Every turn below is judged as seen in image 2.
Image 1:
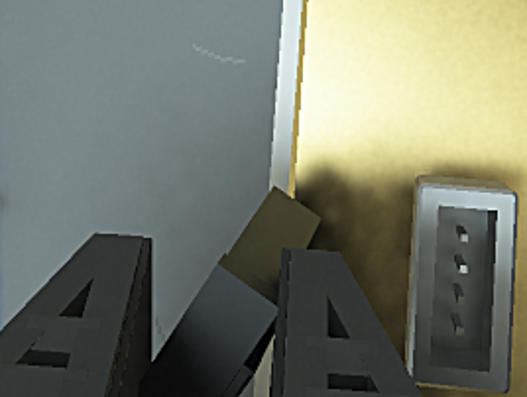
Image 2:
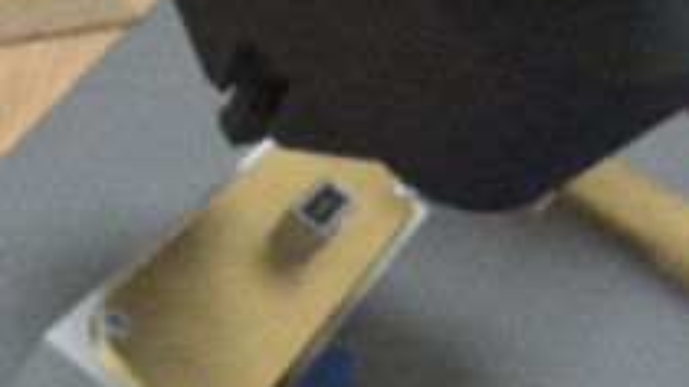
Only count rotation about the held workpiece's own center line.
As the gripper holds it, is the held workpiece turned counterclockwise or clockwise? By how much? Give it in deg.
28° clockwise
